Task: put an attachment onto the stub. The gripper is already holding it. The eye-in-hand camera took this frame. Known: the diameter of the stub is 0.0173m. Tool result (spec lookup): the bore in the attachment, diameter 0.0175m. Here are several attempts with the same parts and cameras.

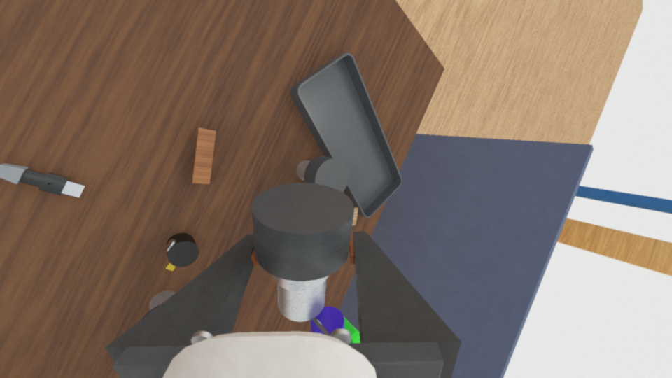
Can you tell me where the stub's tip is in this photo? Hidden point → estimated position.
[327, 320]
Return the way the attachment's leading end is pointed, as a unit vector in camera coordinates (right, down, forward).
[-0.08, 0.89, 0.44]

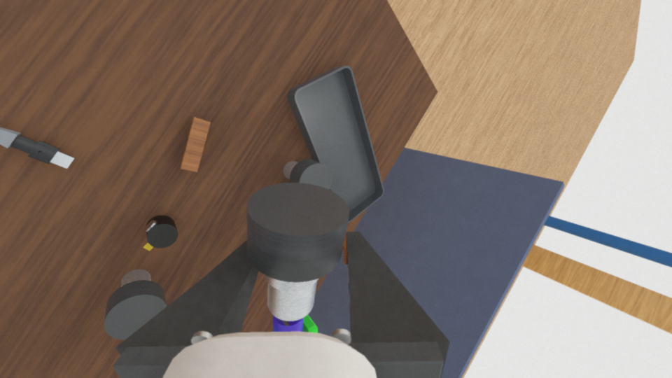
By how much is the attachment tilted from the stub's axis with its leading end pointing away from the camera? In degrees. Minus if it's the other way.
1
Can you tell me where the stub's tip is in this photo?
[288, 312]
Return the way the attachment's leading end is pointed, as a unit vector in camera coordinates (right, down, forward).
[-0.14, 0.88, 0.45]

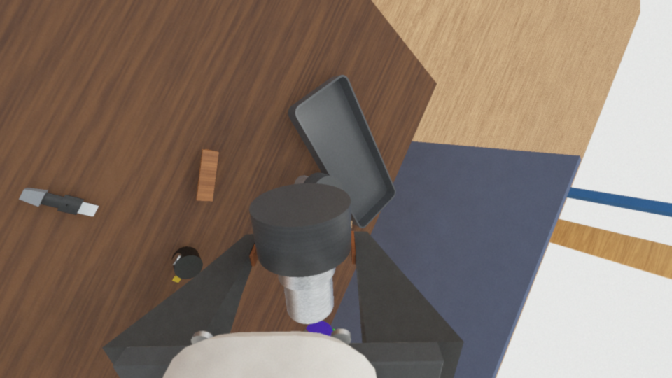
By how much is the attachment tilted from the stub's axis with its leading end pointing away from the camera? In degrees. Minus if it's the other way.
-4
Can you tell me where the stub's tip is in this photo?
[318, 334]
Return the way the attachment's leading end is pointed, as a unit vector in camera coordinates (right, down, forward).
[0.03, 0.92, 0.38]

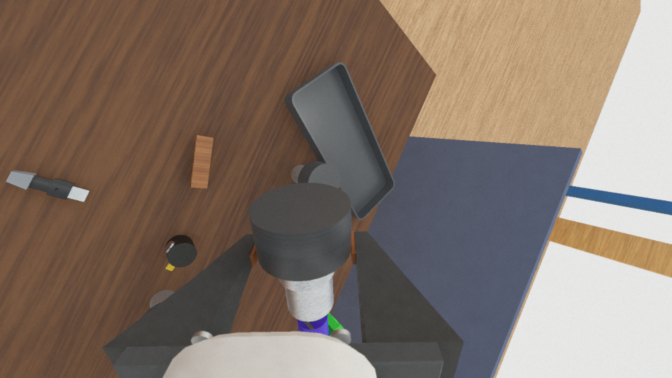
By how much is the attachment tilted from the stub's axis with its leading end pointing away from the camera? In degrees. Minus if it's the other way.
0
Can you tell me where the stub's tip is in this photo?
[312, 315]
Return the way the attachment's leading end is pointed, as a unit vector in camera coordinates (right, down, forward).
[0.03, 0.89, 0.45]
